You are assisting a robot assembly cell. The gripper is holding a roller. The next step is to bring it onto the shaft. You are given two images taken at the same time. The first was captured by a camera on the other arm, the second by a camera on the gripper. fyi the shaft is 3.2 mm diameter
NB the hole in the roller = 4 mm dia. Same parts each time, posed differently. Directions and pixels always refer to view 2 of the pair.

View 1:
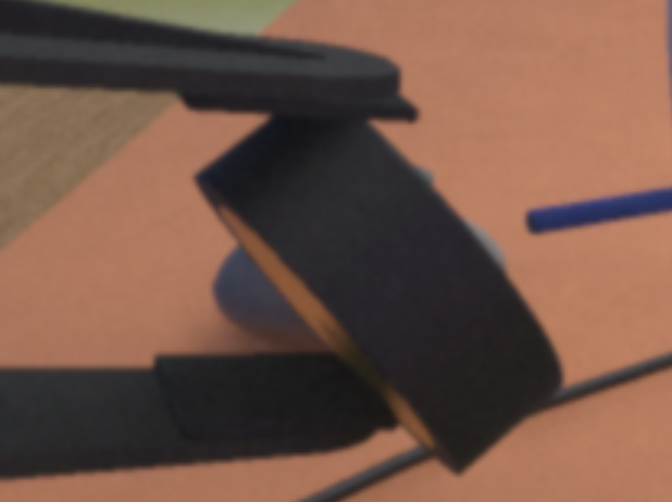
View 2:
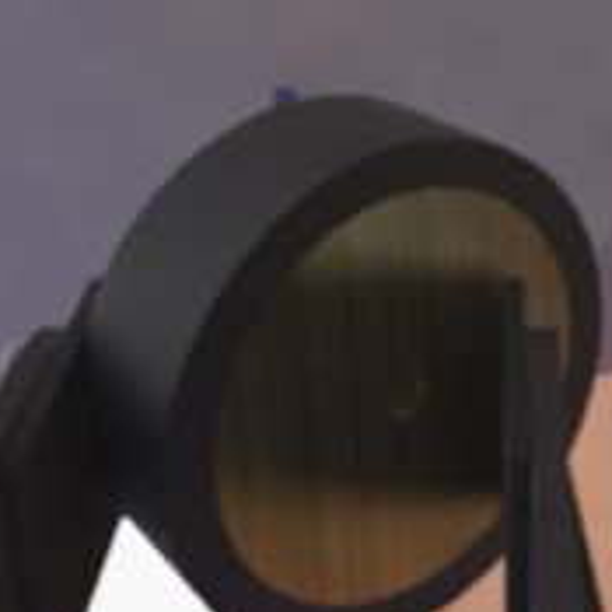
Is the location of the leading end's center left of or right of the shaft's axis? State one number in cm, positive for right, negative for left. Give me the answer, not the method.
0.1
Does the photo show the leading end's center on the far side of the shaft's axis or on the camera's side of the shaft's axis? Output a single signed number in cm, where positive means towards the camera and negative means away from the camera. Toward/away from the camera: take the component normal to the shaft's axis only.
-0.1
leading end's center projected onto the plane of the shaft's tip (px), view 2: (302, 266)
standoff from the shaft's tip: 1.1 cm

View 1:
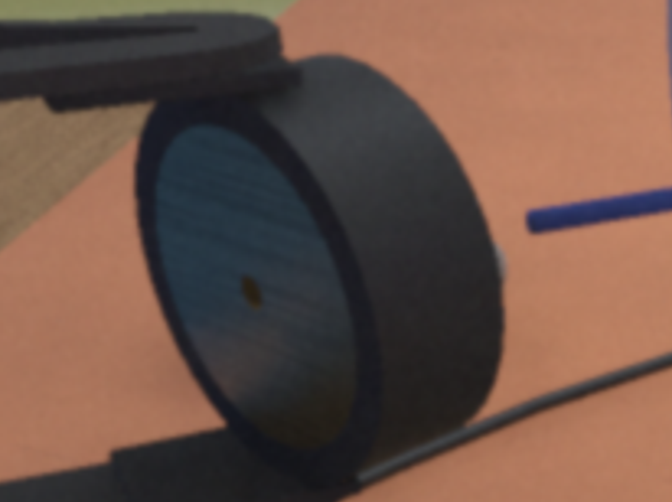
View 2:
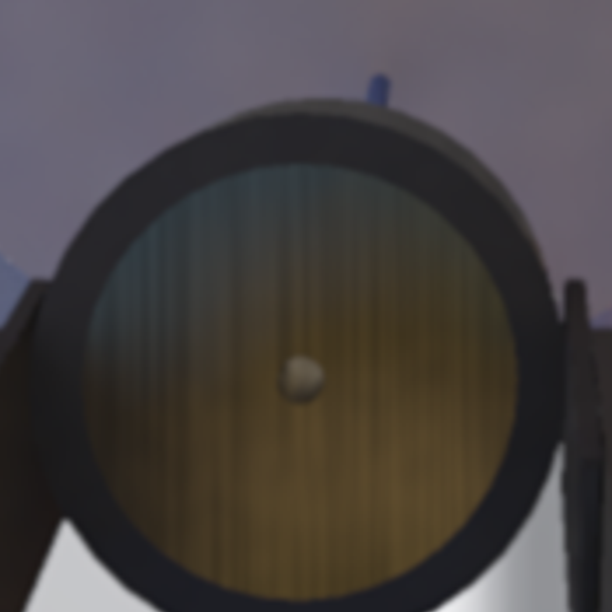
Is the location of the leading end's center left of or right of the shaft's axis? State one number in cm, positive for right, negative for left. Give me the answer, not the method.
-0.1
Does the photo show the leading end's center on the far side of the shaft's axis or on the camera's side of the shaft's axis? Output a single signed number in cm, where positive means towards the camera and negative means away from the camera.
0.2
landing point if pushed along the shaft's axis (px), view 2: (343, 230)
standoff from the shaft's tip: 1.9 cm

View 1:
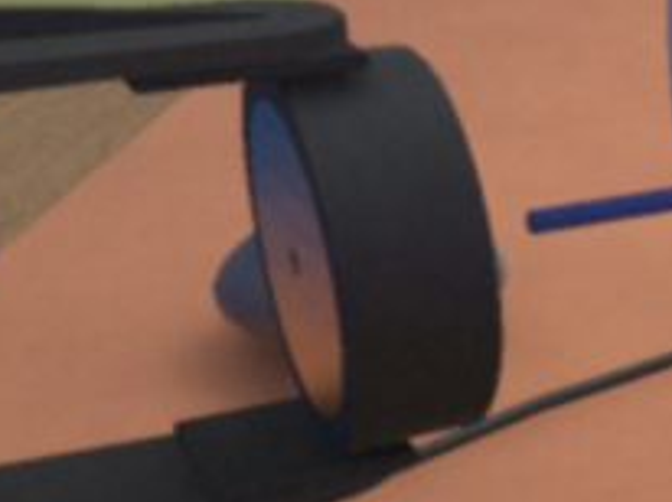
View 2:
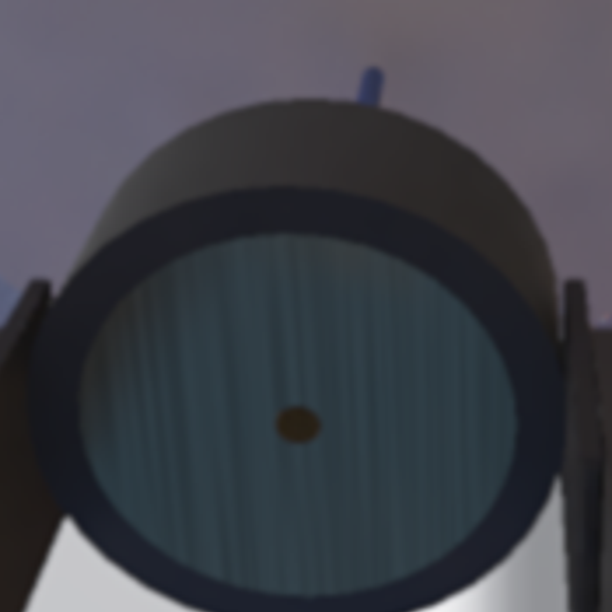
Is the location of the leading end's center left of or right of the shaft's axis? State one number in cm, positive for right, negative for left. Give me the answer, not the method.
0.0
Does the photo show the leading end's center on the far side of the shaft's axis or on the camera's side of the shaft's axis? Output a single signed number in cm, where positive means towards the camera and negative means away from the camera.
0.0
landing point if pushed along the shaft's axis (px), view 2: (336, 246)
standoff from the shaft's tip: 1.1 cm

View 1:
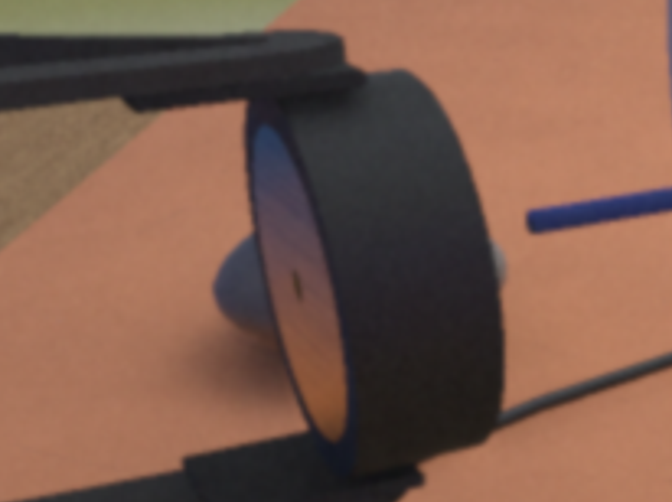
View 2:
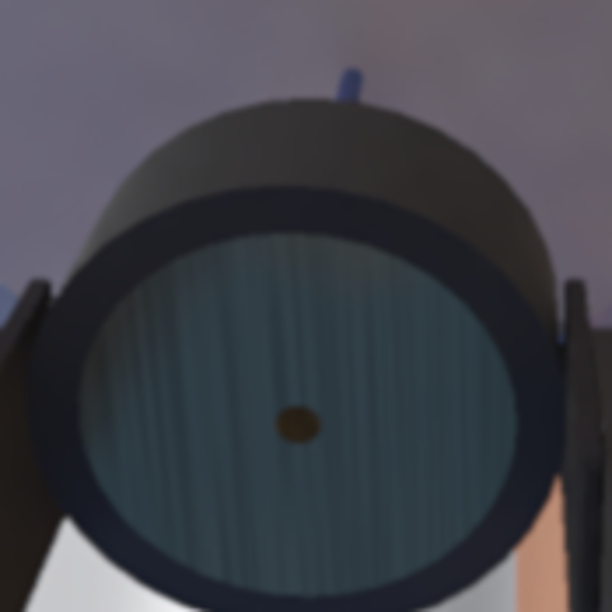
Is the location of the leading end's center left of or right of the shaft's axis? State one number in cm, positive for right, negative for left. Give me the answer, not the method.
0.3
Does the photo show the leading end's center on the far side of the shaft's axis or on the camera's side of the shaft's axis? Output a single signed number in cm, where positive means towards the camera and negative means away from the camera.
0.1
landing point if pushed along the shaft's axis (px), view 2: (336, 246)
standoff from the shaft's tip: 1.2 cm
